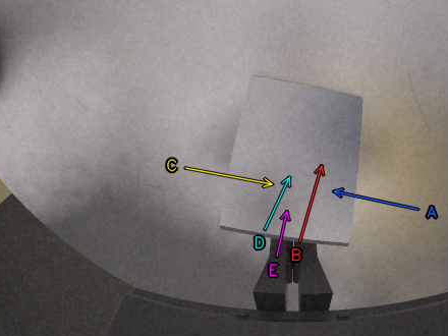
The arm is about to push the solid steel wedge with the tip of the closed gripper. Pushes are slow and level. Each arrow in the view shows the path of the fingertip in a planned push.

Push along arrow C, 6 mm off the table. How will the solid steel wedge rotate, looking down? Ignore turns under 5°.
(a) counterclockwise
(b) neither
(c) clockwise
a
